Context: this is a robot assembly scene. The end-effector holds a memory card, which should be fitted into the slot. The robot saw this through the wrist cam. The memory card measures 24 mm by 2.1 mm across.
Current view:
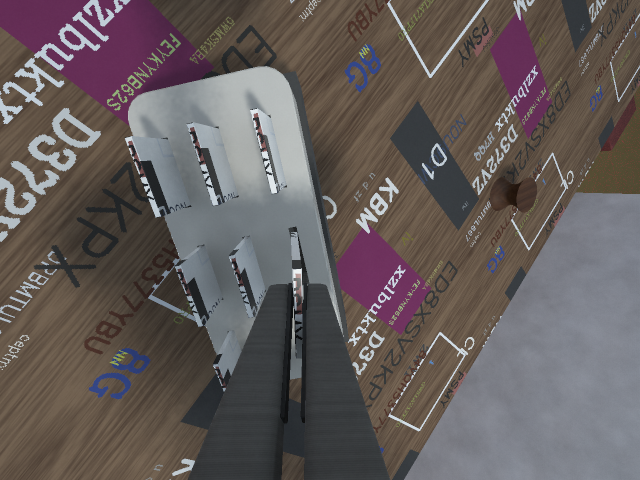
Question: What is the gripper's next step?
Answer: Tilt the memory card's rear end 6° left and 2° away from the camera, pivoting on its leading end. Turn it 11° counterclockwise, as seen from its rear end. Move the memory card 0.9 mm right and 2.5 mm away from the camera. Then slide it straight in.
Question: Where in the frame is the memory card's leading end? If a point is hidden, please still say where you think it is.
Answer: [295, 265]
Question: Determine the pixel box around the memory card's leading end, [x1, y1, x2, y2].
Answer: [290, 231, 299, 297]
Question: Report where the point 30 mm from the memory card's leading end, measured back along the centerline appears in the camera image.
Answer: [298, 311]
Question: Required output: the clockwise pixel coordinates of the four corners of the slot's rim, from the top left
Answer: [288, 228], [296, 226], [309, 283], [302, 285]
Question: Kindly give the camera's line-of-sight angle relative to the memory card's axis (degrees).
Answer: 22°
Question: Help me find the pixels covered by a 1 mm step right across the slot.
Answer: 2.5
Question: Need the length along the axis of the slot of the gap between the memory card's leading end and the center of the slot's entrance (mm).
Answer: 15.3 mm
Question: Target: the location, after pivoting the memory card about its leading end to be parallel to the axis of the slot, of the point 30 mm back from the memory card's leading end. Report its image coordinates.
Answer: [285, 314]
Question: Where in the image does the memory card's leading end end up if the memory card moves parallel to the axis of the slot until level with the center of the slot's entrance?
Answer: [298, 250]
